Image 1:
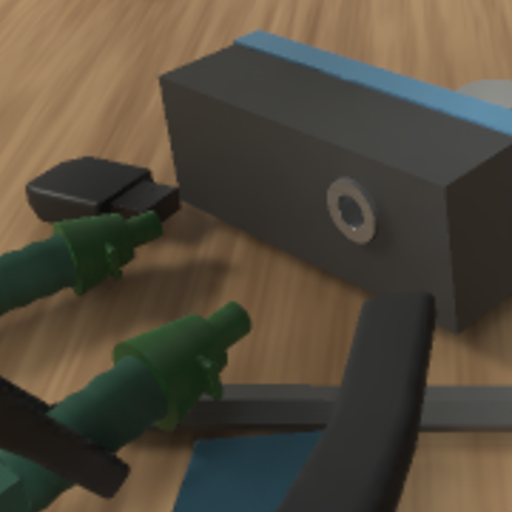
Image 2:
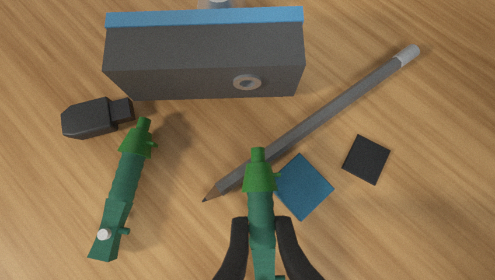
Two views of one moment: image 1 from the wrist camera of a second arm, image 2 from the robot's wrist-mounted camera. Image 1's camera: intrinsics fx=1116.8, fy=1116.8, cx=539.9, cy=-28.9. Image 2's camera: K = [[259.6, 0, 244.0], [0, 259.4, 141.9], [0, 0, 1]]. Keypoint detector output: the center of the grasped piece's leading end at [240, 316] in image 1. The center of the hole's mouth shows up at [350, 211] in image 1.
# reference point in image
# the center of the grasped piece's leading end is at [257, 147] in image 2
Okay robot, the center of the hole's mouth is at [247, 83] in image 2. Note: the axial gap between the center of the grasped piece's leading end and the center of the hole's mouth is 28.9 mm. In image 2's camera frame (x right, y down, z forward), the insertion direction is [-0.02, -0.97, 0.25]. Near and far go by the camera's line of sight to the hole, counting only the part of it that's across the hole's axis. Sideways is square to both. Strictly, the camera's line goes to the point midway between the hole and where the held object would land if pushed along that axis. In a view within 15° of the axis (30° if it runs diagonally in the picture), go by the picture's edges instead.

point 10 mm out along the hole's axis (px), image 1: [309, 237]
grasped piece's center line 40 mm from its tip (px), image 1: [16, 480]
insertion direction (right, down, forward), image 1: [0.61, -0.29, 0.73]
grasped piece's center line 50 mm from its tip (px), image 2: [264, 270]
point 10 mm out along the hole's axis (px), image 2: [247, 104]
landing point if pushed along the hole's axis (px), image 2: [255, 87]
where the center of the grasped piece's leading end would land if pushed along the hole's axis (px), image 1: [366, 235]
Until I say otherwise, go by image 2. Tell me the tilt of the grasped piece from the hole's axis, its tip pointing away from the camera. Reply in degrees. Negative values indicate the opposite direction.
-3
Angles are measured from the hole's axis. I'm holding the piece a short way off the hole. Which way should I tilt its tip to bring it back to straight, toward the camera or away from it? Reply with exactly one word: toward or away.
away
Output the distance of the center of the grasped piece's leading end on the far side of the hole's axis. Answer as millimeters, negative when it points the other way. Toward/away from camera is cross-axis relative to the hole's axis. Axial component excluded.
3.8
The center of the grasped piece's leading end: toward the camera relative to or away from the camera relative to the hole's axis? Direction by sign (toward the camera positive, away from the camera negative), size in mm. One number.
-3.8
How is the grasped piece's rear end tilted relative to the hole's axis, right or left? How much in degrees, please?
right, 1 degree
